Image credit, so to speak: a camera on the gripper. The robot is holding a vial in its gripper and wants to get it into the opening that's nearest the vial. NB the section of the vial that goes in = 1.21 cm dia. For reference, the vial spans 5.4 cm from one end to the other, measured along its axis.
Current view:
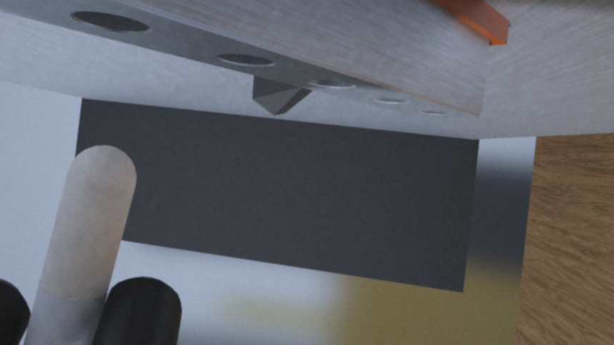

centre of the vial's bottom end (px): (110, 147)
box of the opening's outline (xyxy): [72, 12, 149, 33]
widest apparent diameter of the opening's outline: 78 px
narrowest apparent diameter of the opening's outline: 16 px
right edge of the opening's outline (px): (149, 30)
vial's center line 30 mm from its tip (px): (70, 302)
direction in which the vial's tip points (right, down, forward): [0.26, -0.96, -0.04]
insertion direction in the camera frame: [0.11, -0.99, 0.01]
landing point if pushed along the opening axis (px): (124, 28)
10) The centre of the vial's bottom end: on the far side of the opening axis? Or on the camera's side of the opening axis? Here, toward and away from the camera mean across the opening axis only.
far side
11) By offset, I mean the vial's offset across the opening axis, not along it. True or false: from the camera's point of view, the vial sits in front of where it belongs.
False
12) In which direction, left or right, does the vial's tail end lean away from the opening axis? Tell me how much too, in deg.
left, 7°
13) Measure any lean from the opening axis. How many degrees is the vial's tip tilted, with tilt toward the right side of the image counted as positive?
7°
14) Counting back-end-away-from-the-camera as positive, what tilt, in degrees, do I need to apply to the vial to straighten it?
-6 degrees
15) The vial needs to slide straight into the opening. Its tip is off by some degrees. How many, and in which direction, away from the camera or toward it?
6 degrees, toward the camera.
